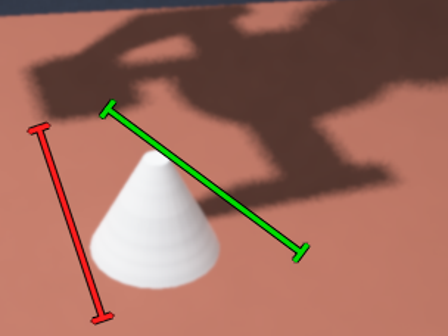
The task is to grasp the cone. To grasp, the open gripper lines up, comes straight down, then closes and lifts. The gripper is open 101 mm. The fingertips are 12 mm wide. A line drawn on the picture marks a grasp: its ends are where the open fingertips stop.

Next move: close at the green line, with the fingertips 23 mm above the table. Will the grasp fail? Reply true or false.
true
